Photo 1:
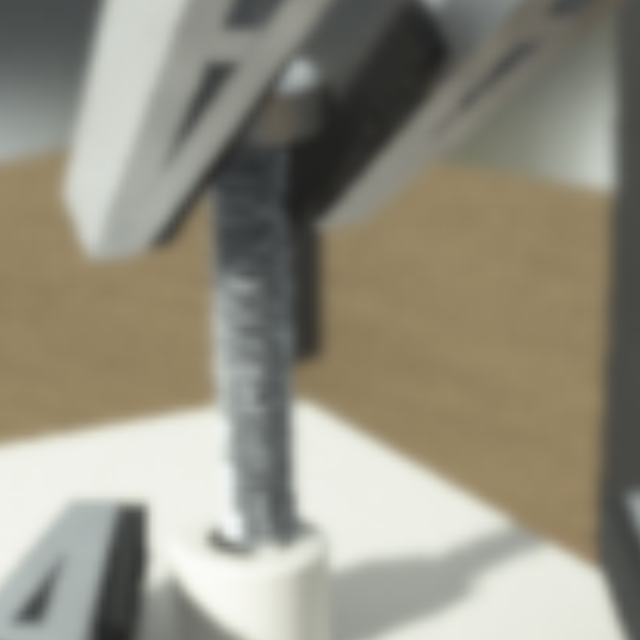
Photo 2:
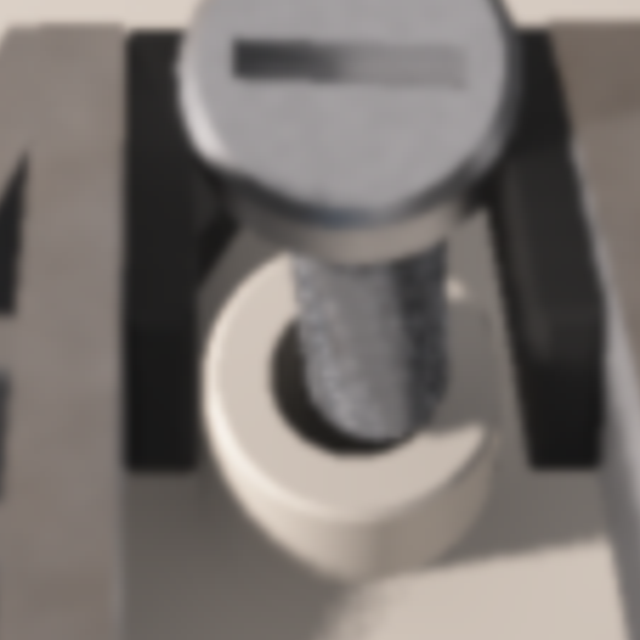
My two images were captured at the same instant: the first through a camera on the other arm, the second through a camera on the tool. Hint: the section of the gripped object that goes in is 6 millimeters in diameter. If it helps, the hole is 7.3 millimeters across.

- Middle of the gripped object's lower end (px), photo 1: (261, 532)
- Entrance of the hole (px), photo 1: (250, 538)
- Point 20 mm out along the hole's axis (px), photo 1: (245, 293)
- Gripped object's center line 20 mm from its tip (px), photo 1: (250, 292)
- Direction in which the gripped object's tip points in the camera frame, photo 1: [0.03, 0.91, 0.42]
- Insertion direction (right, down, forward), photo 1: [0.01, 0.93, 0.37]
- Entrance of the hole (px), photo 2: (355, 375)
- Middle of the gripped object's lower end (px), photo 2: (379, 373)
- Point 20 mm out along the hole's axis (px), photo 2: (366, 203)
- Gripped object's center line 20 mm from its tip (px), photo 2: (365, 222)
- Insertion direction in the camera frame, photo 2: [0.03, 0.40, 0.92]
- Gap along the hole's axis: 0.3 mm
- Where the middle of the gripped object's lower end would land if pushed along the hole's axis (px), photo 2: (379, 376)
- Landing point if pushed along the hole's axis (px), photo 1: (261, 535)
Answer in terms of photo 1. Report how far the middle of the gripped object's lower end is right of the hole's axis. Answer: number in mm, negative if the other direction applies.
0.9
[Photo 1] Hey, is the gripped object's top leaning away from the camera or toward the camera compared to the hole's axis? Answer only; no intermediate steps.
Toward
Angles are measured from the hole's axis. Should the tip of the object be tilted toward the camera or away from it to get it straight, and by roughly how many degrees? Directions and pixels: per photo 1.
Toward the camera, 4°
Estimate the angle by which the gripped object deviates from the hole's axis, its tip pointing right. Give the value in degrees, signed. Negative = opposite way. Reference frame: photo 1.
1
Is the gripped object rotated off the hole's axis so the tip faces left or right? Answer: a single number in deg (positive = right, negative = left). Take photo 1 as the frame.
1
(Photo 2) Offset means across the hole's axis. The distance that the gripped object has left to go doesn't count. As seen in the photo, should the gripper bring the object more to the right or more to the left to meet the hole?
It should bring it more to the left.
